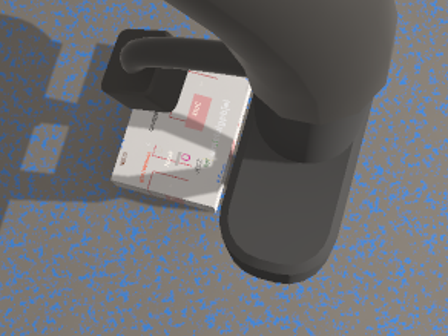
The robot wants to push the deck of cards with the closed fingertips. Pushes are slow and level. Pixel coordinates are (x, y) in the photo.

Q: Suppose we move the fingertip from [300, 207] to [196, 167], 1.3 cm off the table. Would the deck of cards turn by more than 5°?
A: Yes
